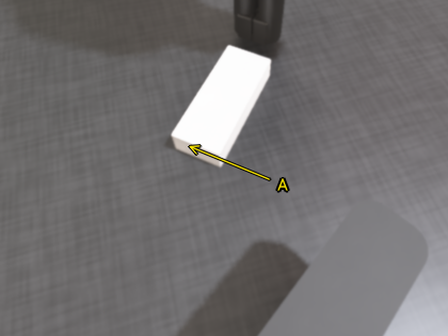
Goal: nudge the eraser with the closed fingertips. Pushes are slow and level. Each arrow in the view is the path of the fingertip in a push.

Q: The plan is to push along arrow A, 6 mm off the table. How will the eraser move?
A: It slides, and turns clockwise by about 40° (seen from above).

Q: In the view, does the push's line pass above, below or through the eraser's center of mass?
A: Below it

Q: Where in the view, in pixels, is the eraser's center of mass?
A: (224, 102)
